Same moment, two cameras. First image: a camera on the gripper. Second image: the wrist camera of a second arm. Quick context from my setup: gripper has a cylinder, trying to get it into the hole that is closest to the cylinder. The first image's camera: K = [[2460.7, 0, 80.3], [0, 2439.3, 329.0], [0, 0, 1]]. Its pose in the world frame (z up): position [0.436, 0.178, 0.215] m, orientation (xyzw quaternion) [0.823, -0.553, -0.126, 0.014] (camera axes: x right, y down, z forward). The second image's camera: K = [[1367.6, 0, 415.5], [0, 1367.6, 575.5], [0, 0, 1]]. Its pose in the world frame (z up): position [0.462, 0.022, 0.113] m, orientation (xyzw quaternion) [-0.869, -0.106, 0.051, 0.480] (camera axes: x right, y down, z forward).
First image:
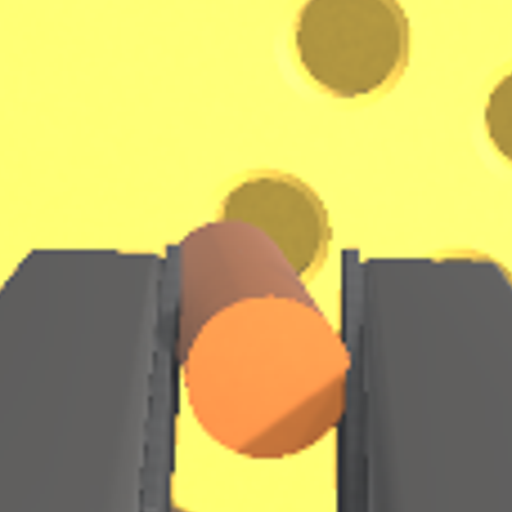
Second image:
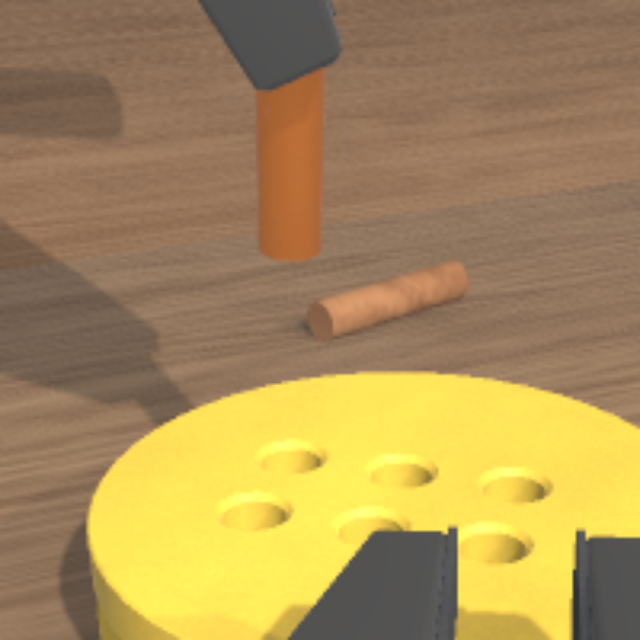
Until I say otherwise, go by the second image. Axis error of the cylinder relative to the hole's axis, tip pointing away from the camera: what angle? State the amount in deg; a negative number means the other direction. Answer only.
11
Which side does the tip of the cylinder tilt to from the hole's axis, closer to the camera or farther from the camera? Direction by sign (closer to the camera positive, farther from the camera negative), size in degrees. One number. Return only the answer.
-11
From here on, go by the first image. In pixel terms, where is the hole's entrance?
x=264, y=234
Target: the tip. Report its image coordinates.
x=226, y=281
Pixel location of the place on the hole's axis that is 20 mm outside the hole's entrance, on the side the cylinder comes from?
x=230, y=268
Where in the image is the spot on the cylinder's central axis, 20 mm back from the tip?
x=244, y=323
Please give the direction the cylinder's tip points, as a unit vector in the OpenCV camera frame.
[0.01, -0.14, 0.99]
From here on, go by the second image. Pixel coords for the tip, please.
x=289, y=245
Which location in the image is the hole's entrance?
x=291, y=456
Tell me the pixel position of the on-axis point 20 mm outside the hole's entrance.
x=286, y=327
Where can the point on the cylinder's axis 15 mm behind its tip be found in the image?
x=289, y=137
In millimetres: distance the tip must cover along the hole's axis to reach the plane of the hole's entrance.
32.0 mm
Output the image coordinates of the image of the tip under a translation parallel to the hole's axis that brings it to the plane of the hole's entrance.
x=297, y=460
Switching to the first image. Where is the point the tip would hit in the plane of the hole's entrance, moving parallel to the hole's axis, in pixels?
x=280, y=224
